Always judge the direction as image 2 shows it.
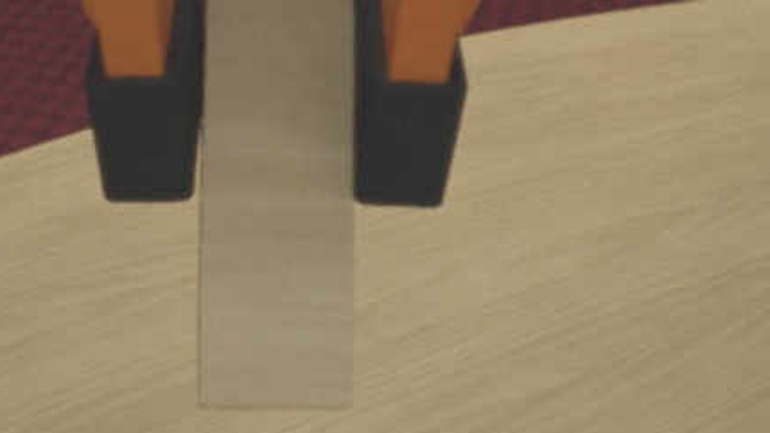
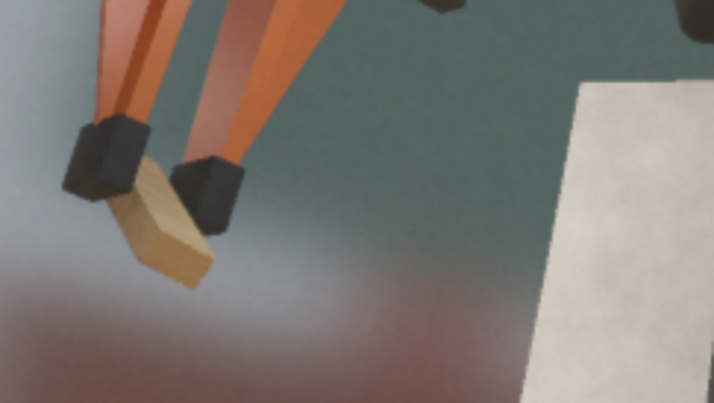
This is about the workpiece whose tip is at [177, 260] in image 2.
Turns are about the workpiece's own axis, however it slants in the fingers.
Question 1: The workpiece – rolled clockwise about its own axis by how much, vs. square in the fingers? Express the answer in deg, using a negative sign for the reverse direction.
6
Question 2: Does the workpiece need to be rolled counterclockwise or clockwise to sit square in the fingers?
counterclockwise
